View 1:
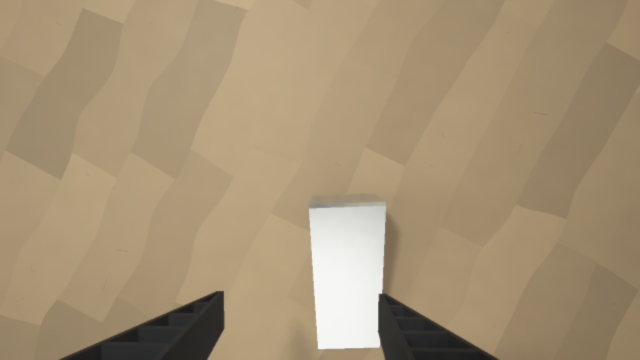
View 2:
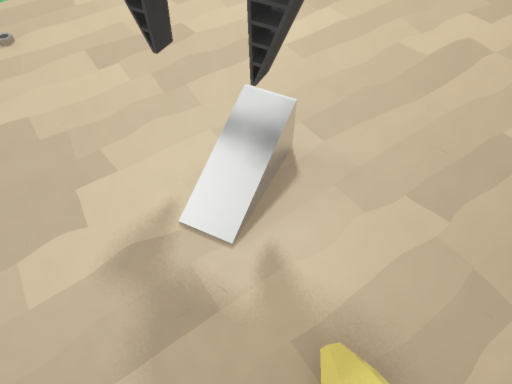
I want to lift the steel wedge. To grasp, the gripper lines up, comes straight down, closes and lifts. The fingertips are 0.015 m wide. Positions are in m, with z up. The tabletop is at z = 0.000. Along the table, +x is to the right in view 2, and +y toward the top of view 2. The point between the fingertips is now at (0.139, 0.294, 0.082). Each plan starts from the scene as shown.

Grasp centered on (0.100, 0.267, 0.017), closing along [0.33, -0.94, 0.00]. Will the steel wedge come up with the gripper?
No

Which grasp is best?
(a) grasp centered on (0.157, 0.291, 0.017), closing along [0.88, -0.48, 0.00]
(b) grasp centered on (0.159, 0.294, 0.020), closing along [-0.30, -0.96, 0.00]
(a)

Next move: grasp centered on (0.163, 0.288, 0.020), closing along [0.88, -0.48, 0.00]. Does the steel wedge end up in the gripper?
Yes.

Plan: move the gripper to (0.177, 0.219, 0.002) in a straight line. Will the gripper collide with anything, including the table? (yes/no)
yes

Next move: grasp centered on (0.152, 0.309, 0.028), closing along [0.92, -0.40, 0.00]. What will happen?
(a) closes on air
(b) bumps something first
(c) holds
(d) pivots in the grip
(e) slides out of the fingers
b

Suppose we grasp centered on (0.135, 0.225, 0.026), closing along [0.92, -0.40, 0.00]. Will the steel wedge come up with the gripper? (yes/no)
no

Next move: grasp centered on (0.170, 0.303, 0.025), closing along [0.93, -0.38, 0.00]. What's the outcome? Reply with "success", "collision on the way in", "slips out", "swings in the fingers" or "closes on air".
success

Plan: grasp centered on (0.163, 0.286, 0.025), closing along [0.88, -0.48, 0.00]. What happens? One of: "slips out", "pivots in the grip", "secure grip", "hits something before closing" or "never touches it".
secure grip

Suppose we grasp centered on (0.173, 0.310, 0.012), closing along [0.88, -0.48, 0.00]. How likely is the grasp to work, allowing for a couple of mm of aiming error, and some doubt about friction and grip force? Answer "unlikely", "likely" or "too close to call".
likely

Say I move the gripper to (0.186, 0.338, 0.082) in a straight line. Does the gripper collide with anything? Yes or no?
No
